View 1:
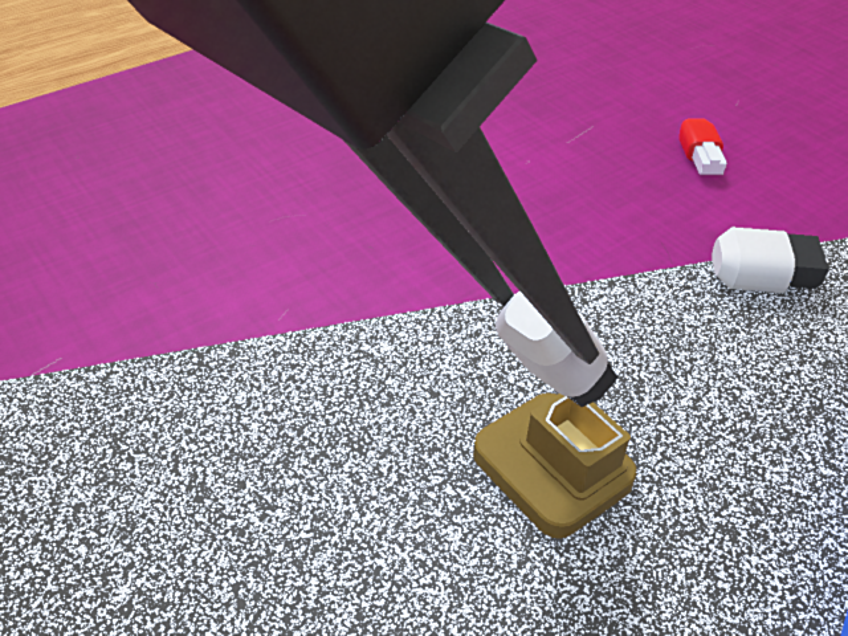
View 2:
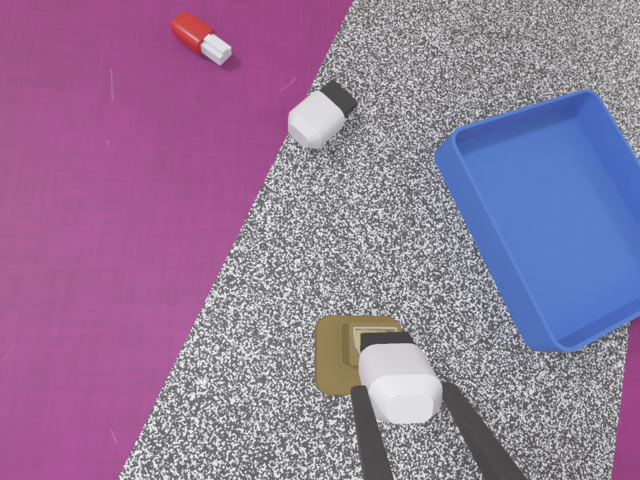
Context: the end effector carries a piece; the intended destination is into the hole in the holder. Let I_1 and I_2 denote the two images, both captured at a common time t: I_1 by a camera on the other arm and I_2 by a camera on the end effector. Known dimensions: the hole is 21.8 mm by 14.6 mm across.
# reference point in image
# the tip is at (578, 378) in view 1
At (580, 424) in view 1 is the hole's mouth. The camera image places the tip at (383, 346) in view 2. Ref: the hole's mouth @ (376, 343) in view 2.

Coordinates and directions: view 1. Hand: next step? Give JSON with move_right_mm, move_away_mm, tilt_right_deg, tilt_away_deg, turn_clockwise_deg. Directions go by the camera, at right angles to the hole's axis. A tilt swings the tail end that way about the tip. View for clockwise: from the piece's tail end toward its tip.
{"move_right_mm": 3.9, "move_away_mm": -0.8, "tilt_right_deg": 22, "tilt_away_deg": 22, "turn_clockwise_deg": 3}
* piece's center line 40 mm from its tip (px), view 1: (535, 319)
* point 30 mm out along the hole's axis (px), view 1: (595, 364)
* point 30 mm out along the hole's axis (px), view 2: (398, 342)
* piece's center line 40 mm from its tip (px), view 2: (407, 404)
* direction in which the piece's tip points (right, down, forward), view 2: [-0.06, -0.25, 0.97]
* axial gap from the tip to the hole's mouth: 21.2 mm
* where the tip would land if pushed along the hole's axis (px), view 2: (369, 346)
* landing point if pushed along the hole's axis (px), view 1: (569, 419)
